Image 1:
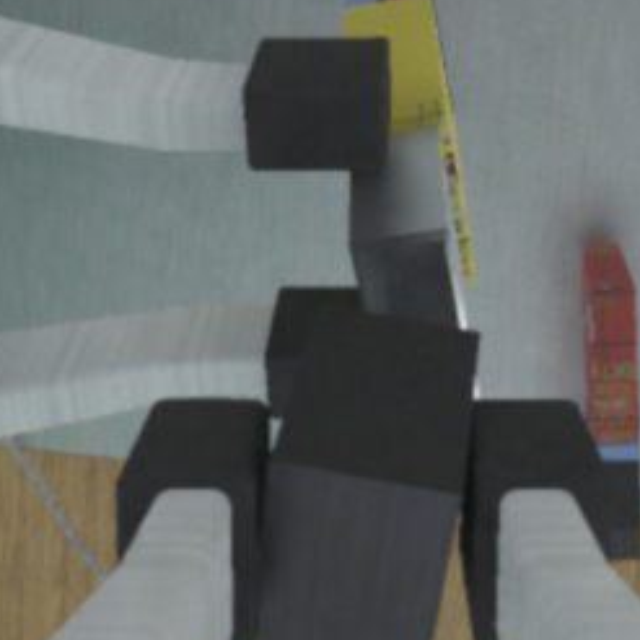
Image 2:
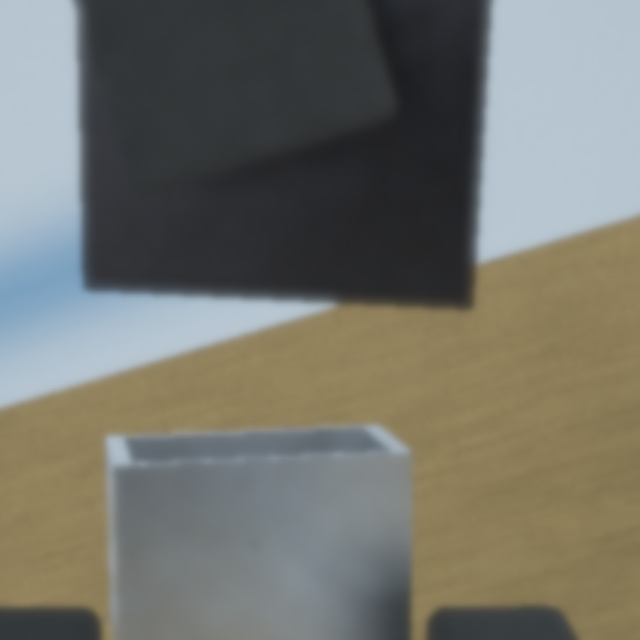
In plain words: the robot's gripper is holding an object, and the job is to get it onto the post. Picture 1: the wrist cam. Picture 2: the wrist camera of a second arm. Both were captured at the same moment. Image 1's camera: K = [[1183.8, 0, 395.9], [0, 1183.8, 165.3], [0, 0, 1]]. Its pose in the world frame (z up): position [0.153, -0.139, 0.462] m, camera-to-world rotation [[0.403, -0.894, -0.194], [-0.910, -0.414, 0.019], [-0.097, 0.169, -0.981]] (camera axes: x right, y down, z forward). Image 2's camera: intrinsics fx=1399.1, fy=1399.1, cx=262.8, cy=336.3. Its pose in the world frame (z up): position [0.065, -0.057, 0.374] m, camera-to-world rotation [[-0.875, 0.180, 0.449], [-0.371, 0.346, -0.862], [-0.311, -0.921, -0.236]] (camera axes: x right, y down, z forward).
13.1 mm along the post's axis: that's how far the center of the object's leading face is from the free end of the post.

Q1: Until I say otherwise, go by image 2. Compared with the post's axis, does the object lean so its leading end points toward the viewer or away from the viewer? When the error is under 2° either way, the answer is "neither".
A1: away
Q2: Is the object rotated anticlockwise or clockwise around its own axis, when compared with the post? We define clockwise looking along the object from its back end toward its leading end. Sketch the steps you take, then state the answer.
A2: Across its leading end, its midline runs from [108, 267] to [473, 284]
Matched to the post, that would run from [103, 280] to [464, 271]
So it's rolled about 17° clockwise
Answer: clockwise
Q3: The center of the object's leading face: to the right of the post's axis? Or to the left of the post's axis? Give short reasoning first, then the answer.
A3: Leading end at [288, 276], post at [254, 444]
Gap along the axis ≈ 13.1 mm
Pushed straight on, it lands at [289, 454]
Its miss has a component of 35.1 px to the right
Scale that way ≈ 13.41 px/mm
Offset = 35.1 / 13.41 = 2.6 mm
Answer: right
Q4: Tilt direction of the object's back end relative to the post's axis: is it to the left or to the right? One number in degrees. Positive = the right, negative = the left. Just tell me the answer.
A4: 1
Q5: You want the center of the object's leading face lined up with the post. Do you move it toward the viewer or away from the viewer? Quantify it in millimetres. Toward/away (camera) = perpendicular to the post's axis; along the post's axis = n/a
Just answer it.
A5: 3.6 mm away
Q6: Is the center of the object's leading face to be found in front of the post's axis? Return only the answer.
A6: yes
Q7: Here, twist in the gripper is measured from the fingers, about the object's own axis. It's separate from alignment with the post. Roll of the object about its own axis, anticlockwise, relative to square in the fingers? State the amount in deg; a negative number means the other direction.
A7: -6
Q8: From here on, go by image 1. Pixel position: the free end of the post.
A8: [416, 323]
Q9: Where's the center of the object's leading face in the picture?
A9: [383, 424]
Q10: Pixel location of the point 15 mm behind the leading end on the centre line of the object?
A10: [359, 542]
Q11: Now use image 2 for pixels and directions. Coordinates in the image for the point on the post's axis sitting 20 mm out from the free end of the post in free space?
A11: [251, 179]
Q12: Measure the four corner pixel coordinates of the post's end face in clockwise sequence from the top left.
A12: [105, 436], [377, 425], [412, 452], [113, 466]
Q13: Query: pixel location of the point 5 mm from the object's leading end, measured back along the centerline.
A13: [289, 207]
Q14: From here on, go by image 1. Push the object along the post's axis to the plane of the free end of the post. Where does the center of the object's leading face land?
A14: [382, 344]
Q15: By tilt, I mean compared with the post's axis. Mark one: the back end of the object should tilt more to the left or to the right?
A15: right
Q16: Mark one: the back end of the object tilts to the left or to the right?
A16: left
